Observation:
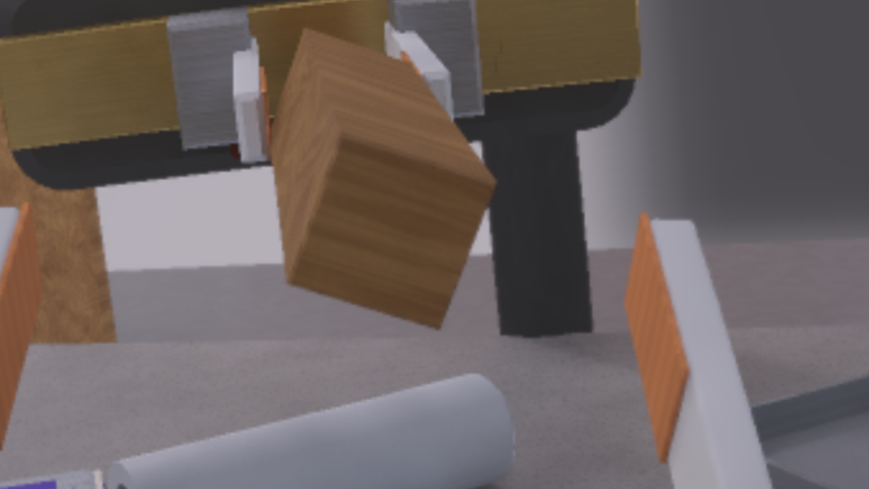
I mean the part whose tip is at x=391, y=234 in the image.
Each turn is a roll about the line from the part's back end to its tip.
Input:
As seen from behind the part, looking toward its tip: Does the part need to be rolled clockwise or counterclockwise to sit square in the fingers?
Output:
clockwise
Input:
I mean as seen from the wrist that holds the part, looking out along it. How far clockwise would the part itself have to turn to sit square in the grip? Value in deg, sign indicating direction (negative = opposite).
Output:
+25
